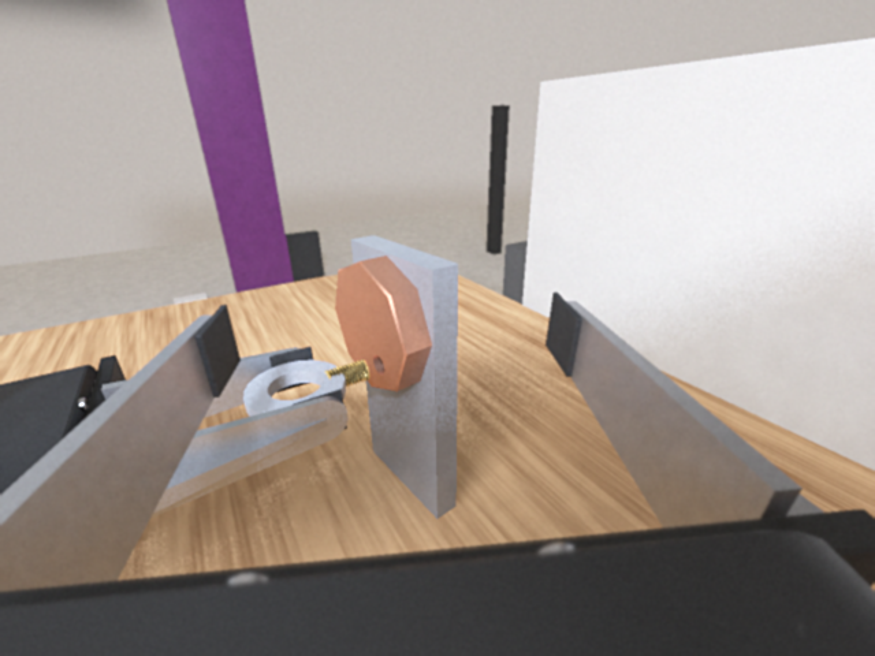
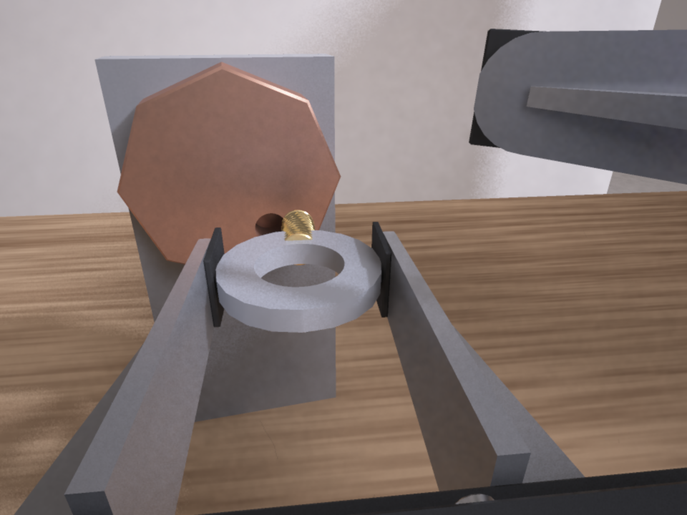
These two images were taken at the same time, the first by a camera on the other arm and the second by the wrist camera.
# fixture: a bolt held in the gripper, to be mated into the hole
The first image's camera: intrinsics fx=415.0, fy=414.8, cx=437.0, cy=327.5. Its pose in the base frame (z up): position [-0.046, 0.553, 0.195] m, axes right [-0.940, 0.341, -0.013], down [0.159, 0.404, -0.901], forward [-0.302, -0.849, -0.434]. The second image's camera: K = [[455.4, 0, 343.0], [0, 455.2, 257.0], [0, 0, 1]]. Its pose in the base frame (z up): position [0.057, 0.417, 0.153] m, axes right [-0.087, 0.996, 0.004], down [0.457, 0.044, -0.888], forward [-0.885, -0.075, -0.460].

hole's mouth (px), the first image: [378, 365]
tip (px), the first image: [365, 369]
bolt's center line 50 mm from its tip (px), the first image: [246, 406]
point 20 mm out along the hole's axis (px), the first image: [340, 379]
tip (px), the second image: [297, 224]
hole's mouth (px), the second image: [271, 228]
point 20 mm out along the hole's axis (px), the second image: [277, 255]
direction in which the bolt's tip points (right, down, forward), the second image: [-0.11, -0.46, 0.88]
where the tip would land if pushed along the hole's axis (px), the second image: [292, 211]
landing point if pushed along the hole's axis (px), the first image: [386, 361]
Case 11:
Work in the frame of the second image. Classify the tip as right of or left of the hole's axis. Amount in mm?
right, 8.4 mm
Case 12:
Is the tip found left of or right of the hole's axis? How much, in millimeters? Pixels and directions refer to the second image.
right, 8.4 mm
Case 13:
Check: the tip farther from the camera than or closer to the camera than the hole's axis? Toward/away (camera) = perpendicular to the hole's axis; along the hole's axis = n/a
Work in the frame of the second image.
closer
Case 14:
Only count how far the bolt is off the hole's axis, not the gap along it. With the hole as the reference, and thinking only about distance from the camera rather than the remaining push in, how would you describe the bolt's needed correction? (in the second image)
Further from the camera
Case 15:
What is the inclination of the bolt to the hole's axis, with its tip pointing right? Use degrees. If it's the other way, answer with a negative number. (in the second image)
7
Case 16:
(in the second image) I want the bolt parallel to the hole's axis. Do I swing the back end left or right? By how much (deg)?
right, 7 deg
